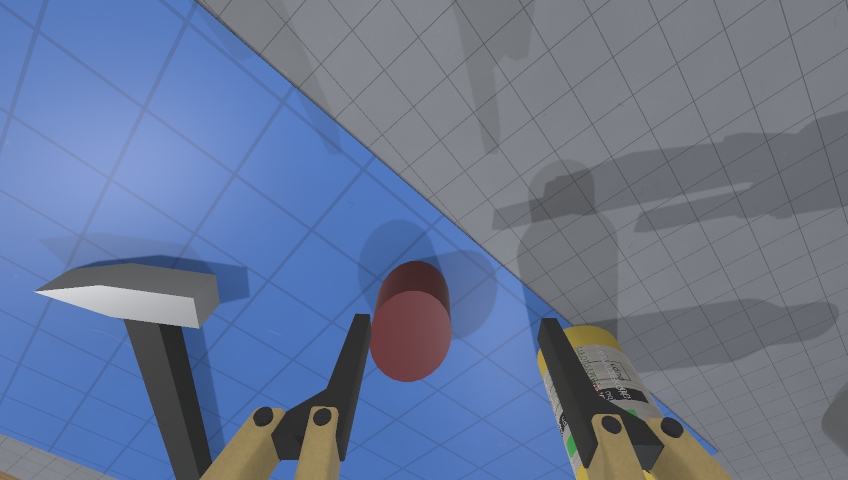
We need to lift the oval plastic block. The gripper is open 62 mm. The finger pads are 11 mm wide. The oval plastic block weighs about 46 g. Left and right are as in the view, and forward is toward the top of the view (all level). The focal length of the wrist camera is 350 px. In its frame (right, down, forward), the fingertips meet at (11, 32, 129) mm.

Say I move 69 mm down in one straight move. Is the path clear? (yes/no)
no
